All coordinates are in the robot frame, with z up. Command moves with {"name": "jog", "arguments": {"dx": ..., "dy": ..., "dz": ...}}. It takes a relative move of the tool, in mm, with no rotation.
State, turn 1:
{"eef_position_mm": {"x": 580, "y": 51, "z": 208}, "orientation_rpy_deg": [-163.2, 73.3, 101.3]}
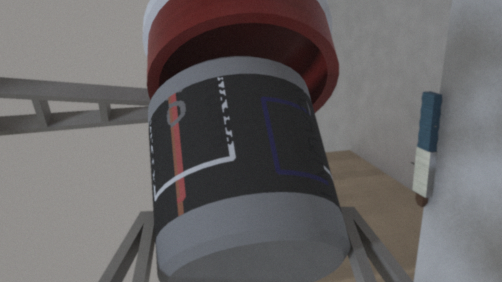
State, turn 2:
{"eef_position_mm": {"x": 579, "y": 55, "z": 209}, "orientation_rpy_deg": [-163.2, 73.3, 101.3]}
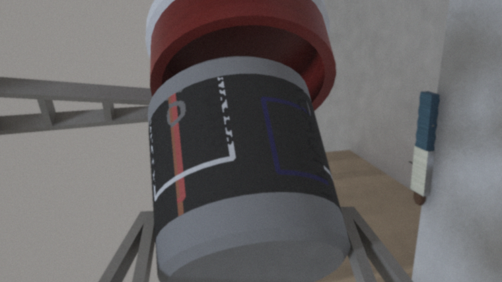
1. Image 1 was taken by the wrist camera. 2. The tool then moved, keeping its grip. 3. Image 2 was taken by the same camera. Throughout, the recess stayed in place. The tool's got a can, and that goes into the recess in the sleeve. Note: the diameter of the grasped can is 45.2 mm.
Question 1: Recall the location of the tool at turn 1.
{"x": 580, "y": 51, "z": 208}
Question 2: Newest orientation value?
[-163.2, 73.3, 101.3]
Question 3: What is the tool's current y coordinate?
55 mm
